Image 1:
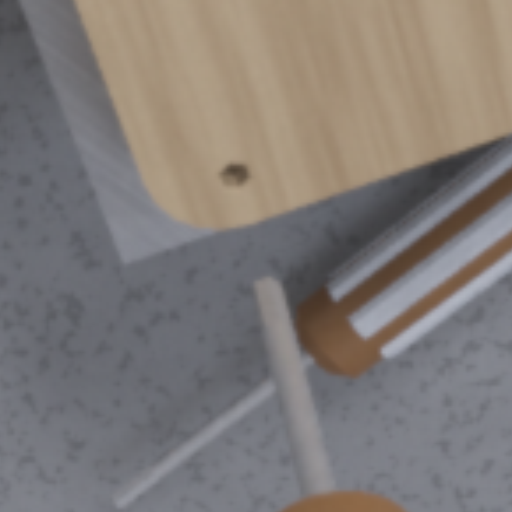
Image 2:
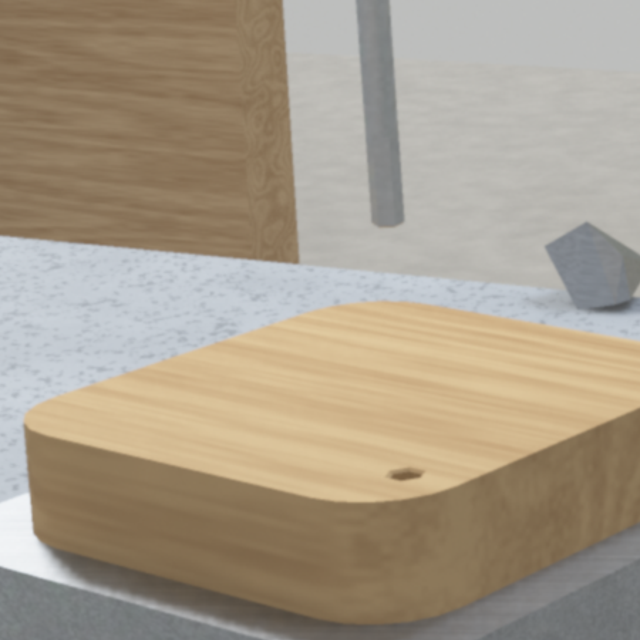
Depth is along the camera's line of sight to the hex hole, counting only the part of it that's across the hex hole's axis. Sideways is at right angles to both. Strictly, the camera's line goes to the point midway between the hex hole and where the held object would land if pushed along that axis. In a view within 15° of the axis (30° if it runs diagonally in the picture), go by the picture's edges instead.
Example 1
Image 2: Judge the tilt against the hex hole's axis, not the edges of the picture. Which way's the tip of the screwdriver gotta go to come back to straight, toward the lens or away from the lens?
Toward
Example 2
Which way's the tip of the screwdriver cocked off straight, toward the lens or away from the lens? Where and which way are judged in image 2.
Away
